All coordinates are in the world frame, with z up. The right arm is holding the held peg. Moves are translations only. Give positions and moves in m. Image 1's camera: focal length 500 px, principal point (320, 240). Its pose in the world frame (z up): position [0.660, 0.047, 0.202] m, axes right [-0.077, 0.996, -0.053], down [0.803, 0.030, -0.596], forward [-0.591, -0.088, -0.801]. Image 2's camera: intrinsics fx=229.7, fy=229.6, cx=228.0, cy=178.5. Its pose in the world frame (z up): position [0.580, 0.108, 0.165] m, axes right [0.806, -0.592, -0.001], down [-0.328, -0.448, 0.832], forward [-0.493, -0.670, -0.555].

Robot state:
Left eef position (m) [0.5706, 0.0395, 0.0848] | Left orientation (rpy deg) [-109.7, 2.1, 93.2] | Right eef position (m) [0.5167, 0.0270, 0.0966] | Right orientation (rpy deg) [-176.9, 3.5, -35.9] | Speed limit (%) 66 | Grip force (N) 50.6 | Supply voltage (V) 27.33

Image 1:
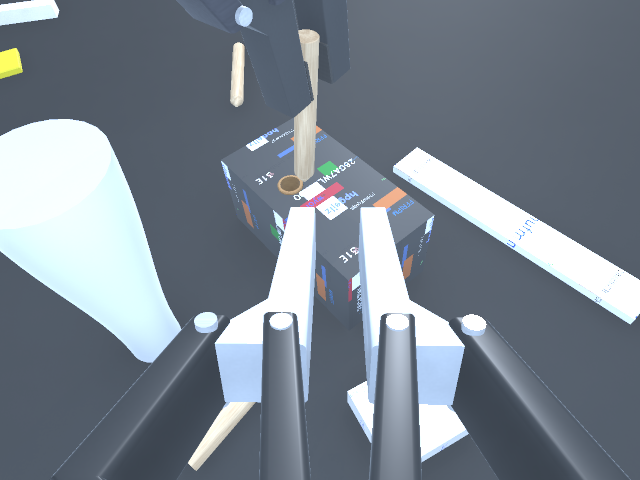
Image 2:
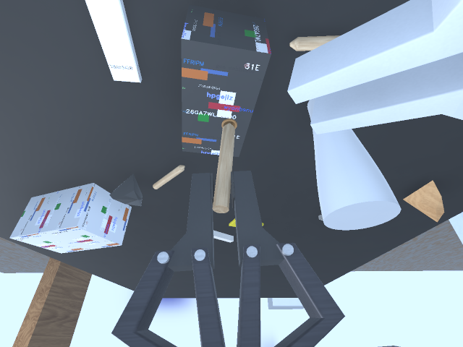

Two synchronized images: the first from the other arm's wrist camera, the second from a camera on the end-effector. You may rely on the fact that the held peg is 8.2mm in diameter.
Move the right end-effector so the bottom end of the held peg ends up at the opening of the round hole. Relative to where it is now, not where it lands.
[-0.0053, -0.0073, -0.0083]
